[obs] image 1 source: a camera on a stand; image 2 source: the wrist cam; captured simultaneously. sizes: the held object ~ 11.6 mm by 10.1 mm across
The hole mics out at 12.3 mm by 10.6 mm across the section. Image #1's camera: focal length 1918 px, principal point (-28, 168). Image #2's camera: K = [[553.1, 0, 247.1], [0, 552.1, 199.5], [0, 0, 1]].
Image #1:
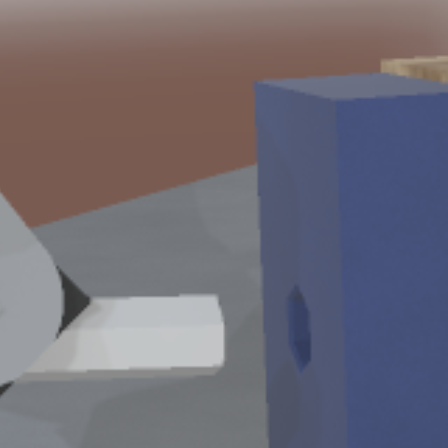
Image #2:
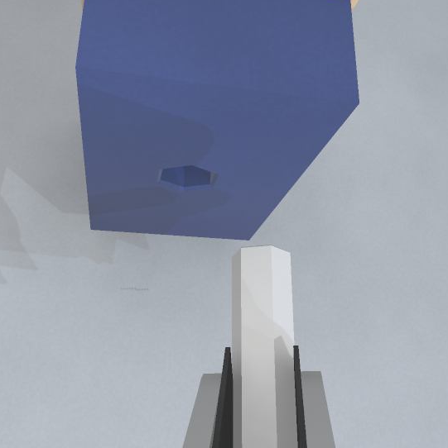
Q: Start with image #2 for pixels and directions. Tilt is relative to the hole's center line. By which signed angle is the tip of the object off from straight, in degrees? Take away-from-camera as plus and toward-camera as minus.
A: +3°
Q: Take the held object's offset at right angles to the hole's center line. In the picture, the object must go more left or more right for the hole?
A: More left
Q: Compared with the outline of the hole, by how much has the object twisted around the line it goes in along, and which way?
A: Clockwise, 5°.
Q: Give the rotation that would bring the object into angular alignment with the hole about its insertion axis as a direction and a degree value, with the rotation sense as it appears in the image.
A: anticlockwise 5 deg
